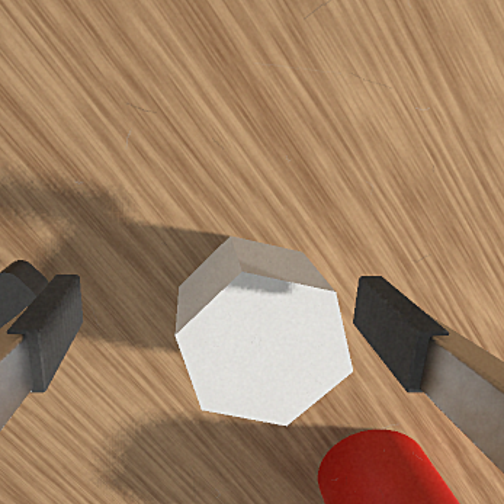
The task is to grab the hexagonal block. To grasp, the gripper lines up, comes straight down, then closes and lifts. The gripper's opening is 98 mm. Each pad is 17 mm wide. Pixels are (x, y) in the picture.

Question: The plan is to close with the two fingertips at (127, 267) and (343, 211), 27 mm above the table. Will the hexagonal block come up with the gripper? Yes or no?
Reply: No
